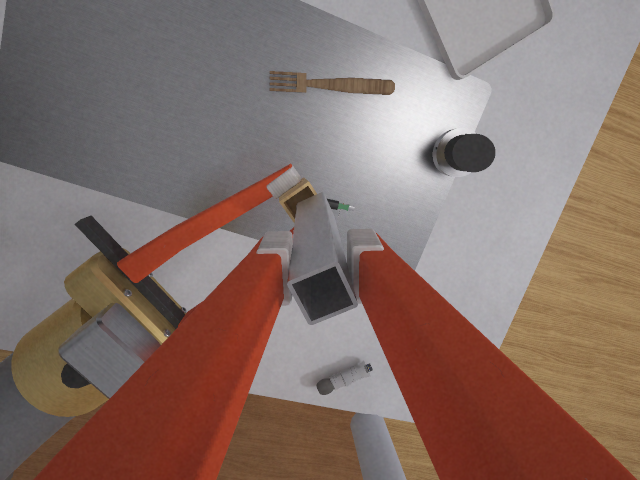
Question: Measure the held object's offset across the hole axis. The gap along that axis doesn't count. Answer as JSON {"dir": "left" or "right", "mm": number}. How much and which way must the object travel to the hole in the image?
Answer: {"dir": "left", "mm": 5.5}

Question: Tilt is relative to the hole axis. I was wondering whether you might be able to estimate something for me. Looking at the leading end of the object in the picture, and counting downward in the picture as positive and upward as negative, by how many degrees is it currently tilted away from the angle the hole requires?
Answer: -6°

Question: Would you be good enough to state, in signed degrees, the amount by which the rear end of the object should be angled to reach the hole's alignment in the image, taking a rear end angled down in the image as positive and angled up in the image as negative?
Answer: -6°

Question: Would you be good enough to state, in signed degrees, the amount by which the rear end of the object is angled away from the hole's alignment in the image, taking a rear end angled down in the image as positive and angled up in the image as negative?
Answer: +6°

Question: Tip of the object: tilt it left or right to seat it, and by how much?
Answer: Left by 5°

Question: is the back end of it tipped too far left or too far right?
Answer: left

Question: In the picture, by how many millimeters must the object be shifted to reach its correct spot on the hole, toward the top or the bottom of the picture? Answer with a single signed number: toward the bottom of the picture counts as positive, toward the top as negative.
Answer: -1.5 mm

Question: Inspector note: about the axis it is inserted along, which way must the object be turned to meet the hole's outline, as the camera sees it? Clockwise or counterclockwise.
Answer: counterclockwise

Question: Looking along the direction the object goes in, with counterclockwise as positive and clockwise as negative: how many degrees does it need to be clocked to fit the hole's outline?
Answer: 9°

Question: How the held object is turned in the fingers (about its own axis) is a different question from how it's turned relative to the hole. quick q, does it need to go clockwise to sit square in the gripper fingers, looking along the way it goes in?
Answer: yes
